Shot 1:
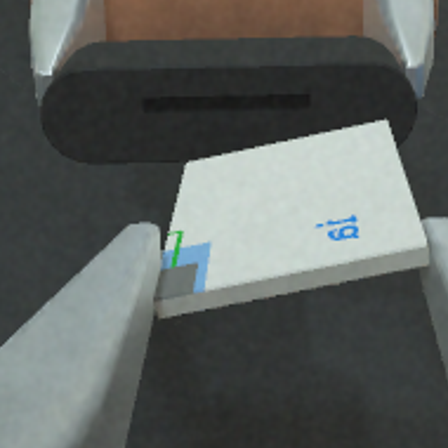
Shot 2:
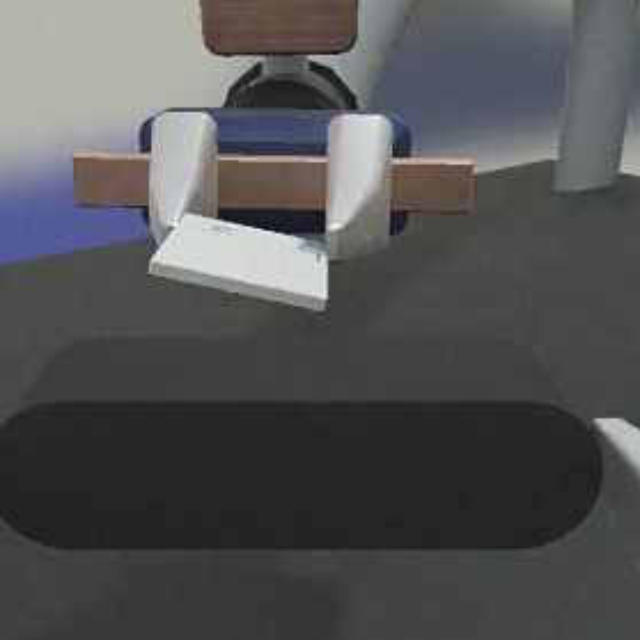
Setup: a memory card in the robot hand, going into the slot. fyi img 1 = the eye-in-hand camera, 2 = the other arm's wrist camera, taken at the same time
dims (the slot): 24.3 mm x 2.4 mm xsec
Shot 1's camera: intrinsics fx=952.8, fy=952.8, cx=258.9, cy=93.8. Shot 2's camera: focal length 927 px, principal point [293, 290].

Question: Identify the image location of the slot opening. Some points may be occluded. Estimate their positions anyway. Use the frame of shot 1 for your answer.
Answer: [226, 103]
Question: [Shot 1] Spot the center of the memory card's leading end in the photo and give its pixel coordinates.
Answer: [287, 148]
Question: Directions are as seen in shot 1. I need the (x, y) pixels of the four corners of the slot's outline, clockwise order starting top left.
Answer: [142, 97], [310, 93], [310, 110], [143, 113]
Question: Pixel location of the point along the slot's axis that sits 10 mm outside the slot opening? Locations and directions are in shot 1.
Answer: [225, 125]
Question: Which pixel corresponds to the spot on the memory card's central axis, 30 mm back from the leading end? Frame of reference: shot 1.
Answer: [290, 271]
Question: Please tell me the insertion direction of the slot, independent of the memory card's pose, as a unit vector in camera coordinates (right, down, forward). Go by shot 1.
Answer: [-0.01, -0.28, 0.96]
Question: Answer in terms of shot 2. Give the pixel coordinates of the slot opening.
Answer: [296, 387]
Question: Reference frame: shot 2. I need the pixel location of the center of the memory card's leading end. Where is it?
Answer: [237, 286]
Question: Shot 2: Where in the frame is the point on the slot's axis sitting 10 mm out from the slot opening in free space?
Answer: [296, 353]
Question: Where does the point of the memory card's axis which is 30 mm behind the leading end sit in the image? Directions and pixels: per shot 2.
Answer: [254, 237]
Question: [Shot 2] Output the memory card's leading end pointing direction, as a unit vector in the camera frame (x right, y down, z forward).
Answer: [-0.03, 0.28, -0.96]
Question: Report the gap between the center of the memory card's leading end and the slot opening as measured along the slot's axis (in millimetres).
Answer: 28 mm
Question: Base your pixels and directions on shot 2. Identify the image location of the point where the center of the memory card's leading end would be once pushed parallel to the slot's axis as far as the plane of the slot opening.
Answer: [222, 363]
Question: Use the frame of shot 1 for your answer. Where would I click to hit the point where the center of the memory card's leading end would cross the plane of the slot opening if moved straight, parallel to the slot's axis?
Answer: [279, 84]
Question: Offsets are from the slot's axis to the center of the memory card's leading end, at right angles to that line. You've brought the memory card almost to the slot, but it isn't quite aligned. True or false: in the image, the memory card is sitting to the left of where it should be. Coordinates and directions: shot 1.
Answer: False
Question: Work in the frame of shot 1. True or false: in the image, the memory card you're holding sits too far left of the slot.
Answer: False
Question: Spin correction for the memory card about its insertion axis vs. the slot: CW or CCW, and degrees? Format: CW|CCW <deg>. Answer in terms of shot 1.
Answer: CW 12
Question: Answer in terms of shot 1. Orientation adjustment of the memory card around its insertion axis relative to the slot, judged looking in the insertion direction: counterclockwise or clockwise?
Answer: clockwise
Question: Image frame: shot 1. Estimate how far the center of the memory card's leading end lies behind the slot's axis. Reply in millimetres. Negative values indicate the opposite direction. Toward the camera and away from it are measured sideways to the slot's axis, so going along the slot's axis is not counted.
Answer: -3
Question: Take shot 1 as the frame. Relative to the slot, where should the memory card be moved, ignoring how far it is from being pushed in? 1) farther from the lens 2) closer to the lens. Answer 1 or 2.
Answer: 1
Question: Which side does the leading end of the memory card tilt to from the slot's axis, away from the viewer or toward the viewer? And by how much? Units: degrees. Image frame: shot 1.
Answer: toward, 1°
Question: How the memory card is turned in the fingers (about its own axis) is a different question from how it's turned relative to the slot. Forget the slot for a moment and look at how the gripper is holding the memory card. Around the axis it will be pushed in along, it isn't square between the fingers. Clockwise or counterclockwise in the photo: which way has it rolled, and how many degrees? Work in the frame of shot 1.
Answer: counterclockwise, 12 degrees
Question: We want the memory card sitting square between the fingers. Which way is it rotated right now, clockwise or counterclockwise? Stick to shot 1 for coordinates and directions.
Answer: Right now it's rotated counterclockwise, by 12°.
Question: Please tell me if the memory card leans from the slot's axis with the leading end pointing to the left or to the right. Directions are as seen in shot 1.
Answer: right
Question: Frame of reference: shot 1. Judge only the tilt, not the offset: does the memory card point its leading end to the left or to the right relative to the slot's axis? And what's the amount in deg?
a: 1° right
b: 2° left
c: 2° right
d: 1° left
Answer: c
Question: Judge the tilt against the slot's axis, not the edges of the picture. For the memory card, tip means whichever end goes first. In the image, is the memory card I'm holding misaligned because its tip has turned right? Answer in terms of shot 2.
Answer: No
